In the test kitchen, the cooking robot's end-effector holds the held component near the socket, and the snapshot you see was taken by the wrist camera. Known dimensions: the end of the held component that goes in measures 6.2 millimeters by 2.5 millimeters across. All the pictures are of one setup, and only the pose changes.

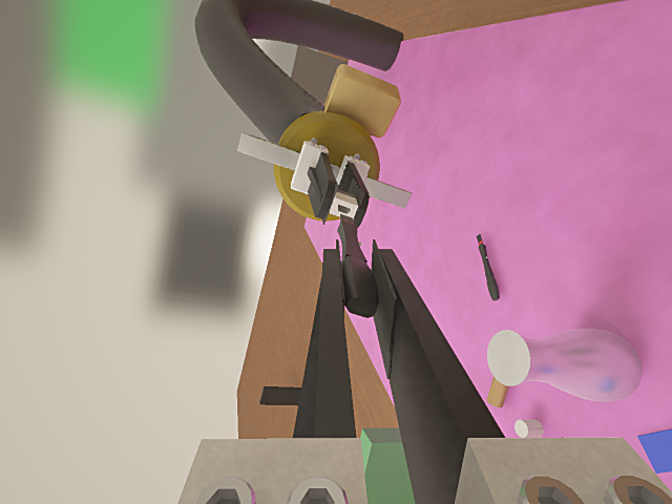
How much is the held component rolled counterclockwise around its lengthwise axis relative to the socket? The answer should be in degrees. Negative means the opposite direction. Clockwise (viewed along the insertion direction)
0
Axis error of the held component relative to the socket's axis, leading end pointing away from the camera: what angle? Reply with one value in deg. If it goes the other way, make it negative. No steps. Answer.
0
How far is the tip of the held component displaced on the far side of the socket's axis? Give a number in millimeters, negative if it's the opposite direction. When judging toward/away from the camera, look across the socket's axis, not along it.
-0.1
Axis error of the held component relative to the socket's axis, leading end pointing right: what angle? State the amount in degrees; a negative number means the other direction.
0
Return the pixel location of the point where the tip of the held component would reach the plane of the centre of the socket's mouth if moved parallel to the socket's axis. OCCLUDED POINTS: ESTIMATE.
(343, 209)
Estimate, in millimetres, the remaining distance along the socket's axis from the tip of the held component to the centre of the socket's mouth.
14.8 mm

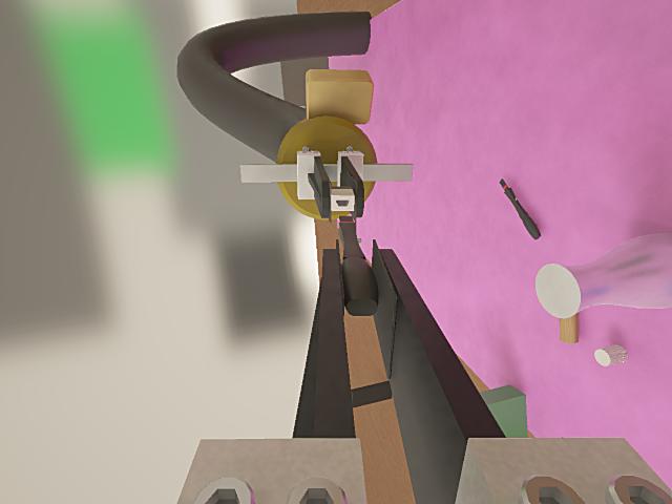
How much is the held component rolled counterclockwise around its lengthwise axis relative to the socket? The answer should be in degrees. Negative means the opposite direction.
0
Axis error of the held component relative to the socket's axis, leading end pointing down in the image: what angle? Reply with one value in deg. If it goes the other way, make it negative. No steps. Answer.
0
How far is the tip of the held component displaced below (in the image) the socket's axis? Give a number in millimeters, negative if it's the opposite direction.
0.0
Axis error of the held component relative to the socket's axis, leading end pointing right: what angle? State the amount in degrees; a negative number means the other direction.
0
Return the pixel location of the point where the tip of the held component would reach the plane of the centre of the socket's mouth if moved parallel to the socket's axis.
(342, 203)
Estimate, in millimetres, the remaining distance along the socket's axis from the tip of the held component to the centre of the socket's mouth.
Hard to tell from nearly end-on: about 14 to 35 mm. A look from the side would settle it.

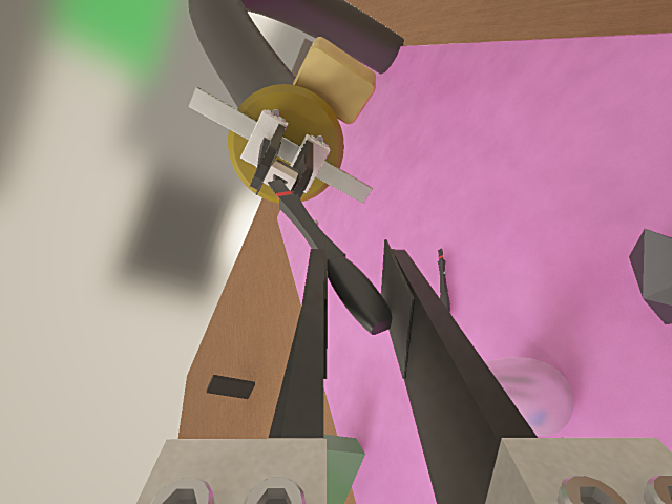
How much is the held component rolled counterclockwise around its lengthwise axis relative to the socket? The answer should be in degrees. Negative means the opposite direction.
+29
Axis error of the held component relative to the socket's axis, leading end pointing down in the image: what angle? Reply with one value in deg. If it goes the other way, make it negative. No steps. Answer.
-19
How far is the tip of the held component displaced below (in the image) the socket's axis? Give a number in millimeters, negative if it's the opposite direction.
-0.9
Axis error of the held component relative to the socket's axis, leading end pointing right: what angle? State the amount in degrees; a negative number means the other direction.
-27
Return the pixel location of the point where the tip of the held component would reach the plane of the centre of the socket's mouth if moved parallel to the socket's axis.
(276, 179)
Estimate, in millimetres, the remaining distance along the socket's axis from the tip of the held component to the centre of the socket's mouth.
Hard to tell from nearly end-on: about 0 to 15 mm. A look from the side would settle it.

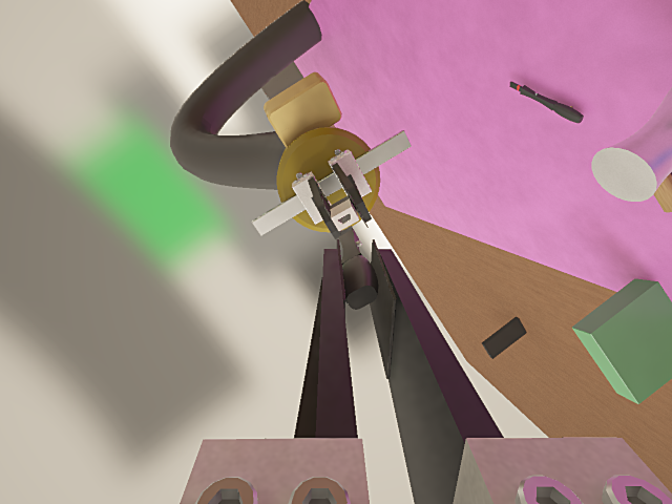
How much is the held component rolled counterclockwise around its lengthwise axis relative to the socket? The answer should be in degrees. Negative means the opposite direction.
0
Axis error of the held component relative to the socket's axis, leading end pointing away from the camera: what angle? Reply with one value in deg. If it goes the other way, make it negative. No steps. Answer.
+7
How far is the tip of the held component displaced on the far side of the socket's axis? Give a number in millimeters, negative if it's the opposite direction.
-0.2
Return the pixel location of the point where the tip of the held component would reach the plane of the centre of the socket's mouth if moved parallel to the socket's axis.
(344, 218)
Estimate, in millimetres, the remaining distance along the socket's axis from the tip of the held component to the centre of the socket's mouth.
18.5 mm

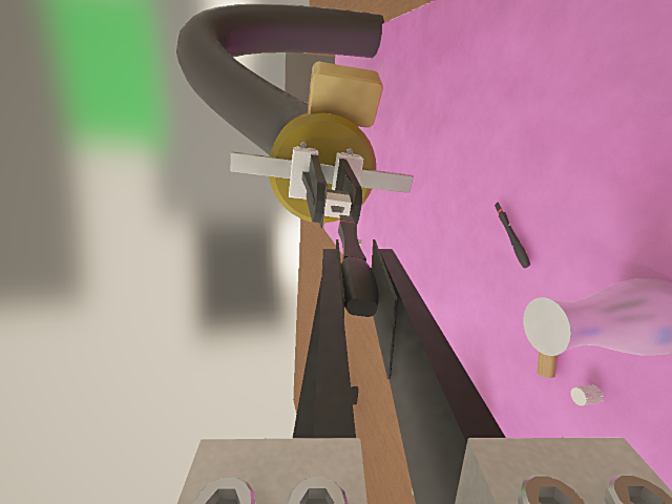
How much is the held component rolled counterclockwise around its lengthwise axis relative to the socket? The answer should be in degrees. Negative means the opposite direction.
-1
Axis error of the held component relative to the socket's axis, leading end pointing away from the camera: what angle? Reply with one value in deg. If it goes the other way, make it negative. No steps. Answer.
0
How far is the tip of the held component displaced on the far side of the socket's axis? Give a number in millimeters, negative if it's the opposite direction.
+1.8
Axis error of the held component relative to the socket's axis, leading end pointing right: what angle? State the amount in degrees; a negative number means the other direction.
0
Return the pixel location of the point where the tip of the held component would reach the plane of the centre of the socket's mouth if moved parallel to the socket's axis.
(344, 211)
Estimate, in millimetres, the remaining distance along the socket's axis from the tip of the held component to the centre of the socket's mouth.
10.2 mm

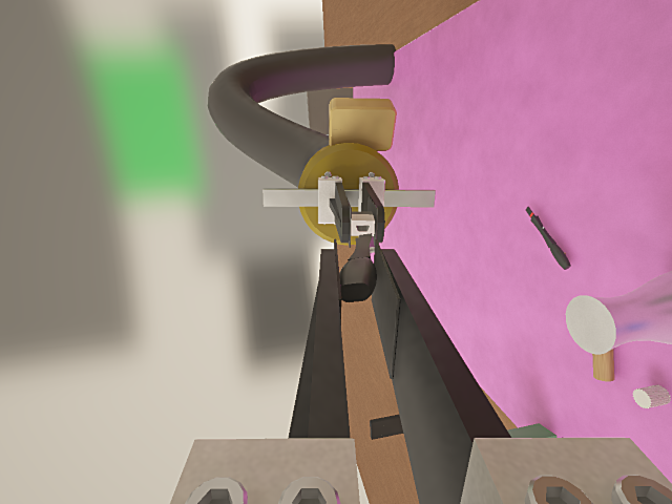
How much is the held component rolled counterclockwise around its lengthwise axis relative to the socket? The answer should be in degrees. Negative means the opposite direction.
+10
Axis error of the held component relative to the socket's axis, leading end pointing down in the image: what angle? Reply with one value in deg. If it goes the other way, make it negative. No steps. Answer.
+5
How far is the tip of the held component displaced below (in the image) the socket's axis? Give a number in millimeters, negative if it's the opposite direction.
-1.4
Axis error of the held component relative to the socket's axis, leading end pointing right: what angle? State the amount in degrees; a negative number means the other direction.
+5
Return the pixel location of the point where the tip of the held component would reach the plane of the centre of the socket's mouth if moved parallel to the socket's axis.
(364, 225)
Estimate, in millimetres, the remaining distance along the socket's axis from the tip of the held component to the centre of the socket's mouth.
Hard to tell from nearly end-on: about 8 to 28 mm. A look from the side would settle it.
